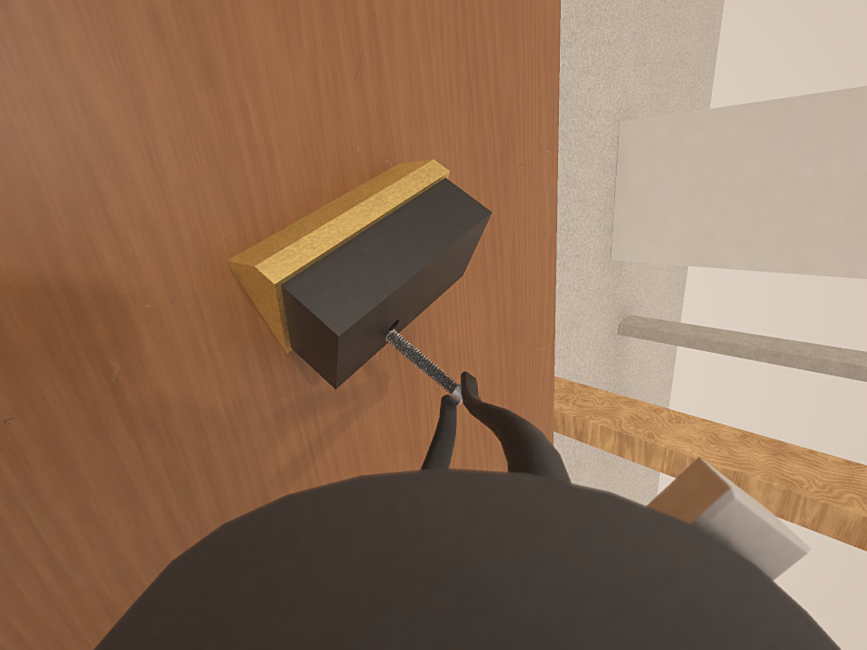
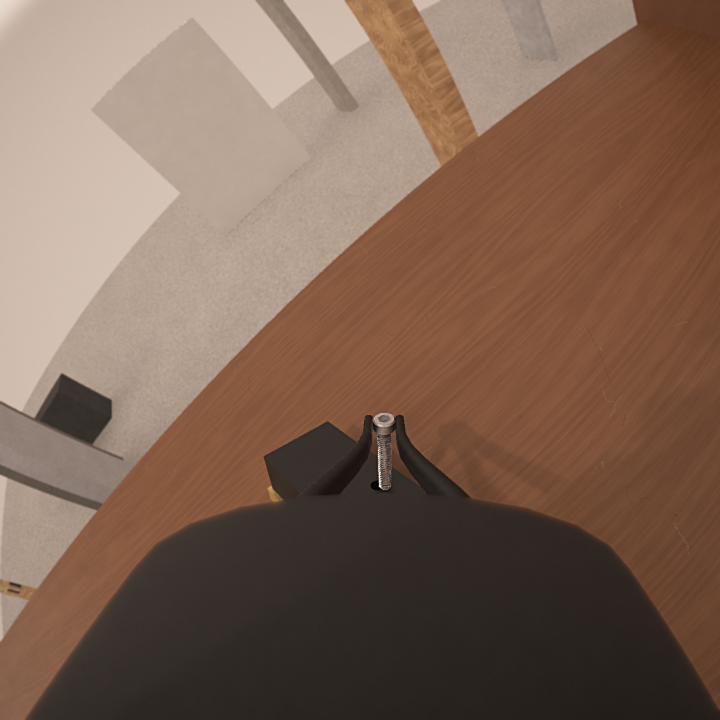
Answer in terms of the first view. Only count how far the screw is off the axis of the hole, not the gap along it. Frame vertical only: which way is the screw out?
Toward the bottom
